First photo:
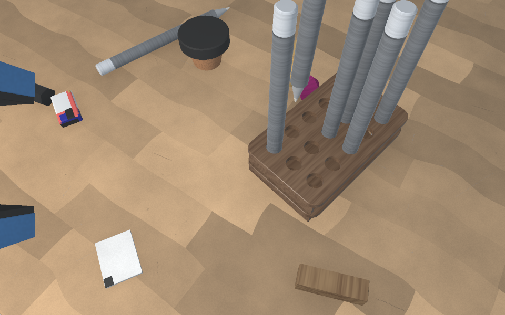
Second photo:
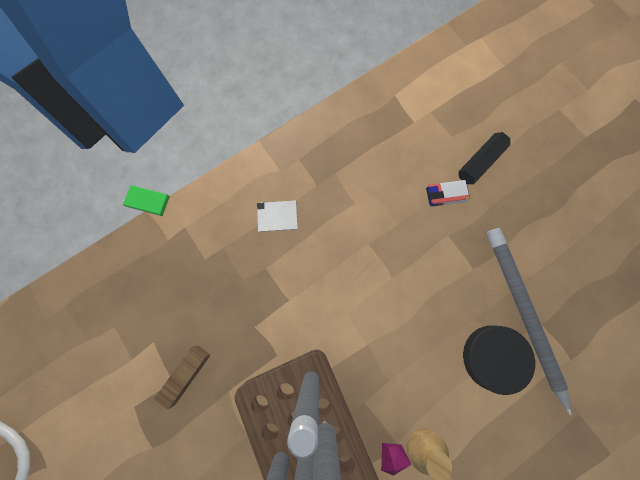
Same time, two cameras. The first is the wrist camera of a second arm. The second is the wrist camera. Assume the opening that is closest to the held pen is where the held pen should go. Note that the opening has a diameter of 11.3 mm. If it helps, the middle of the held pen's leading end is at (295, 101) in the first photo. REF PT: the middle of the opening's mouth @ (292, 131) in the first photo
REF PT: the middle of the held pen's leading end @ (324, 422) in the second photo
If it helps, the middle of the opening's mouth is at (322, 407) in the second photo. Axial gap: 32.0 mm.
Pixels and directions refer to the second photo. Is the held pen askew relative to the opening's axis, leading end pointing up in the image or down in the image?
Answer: Up
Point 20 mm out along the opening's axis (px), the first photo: (295, 114)
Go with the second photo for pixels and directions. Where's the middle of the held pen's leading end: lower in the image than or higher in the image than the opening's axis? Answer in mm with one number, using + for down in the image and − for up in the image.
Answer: -0.5
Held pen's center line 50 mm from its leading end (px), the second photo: (326, 462)
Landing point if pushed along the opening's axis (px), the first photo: (291, 130)
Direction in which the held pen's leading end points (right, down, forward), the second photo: [0.00, 0.16, 0.99]
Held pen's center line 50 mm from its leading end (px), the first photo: (307, 39)
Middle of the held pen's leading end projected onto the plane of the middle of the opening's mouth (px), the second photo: (324, 407)
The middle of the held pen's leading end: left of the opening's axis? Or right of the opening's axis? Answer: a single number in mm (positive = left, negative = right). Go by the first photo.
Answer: 0.9
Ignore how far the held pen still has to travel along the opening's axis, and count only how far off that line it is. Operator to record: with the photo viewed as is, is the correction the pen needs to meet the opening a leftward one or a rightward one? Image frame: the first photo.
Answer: Rightward
